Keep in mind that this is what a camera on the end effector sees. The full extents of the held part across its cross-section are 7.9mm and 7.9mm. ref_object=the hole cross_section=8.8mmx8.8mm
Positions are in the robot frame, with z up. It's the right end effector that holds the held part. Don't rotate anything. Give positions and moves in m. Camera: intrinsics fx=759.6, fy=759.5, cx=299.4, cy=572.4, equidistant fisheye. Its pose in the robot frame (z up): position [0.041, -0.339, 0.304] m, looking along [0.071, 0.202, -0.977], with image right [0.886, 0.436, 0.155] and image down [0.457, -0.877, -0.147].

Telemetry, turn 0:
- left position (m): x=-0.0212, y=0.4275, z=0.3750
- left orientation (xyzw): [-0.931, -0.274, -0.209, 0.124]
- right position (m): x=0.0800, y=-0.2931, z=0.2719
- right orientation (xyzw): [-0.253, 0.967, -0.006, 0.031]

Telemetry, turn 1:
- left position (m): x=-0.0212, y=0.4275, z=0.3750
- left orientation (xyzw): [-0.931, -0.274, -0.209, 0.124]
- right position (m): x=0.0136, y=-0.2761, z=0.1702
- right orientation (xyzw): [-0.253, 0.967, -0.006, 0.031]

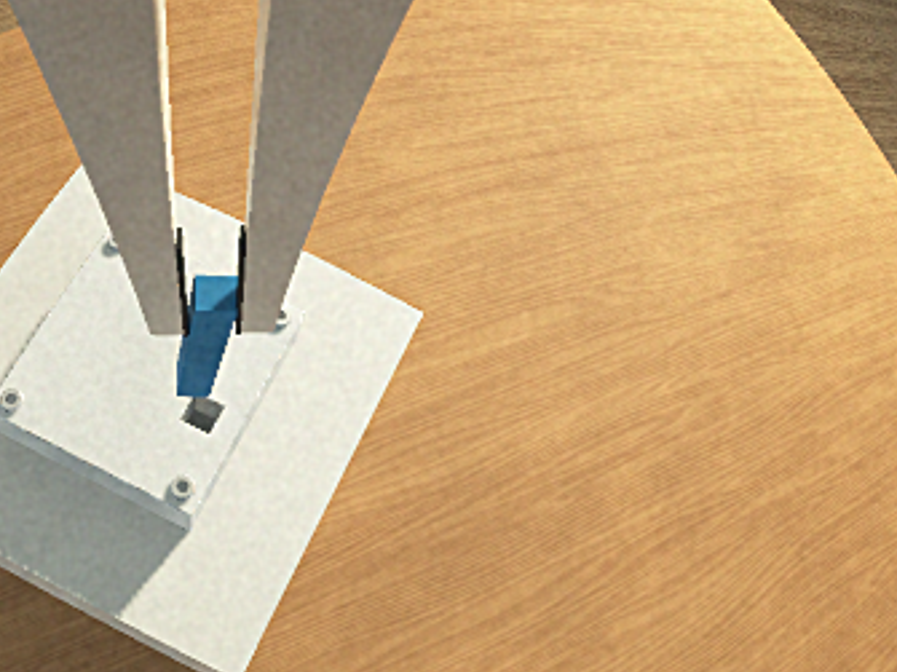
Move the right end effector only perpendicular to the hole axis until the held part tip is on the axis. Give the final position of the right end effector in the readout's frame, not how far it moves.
x=0.0163, y=-0.2750, z=0.1702
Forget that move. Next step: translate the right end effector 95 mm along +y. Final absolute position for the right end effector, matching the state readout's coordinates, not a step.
x=0.0136, y=-0.1811, z=0.1702
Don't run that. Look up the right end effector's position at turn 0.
x=0.0800, y=-0.2931, z=0.2719
